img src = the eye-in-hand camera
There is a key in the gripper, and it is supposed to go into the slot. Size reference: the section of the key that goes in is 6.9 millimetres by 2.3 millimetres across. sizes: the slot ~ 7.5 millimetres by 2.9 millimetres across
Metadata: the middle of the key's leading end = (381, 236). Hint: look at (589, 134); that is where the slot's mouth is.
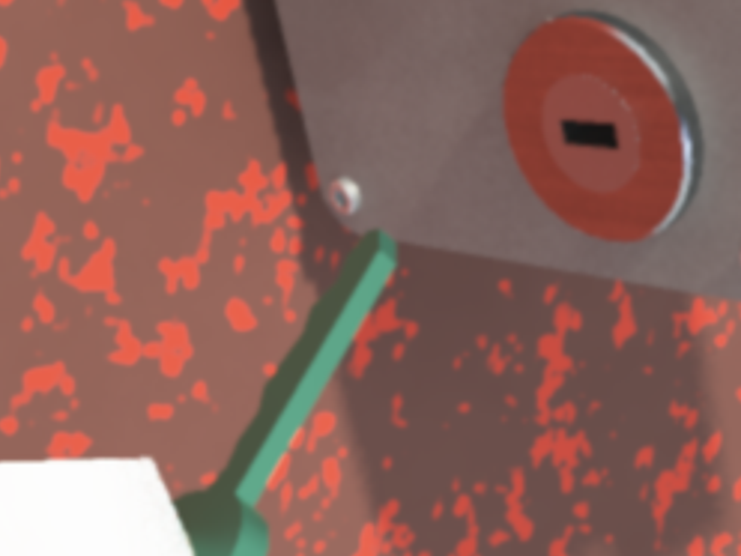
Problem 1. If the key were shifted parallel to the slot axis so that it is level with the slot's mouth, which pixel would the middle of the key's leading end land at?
(585, 126)

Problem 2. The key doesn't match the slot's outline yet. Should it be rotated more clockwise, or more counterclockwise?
It should be rotated more clockwise.

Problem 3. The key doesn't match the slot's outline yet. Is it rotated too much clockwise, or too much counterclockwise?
It's rotated too much counterclockwise.

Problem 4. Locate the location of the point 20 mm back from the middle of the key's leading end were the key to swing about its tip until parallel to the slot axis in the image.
(222, 322)

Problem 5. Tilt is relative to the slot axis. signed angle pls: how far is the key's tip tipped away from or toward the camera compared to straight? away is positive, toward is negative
-6°

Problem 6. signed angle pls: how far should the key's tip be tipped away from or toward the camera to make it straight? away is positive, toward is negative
+6°

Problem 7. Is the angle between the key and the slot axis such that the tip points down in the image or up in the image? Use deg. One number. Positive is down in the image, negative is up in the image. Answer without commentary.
-28

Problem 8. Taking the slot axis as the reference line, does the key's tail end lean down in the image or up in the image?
down

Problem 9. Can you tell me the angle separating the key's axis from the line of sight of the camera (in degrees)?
65

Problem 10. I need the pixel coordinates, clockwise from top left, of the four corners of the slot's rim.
(559, 118), (615, 123), (619, 149), (564, 144)

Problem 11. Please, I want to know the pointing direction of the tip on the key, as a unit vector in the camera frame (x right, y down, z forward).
[0.51, -0.82, 0.26]

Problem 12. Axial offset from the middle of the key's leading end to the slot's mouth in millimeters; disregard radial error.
28.9 mm
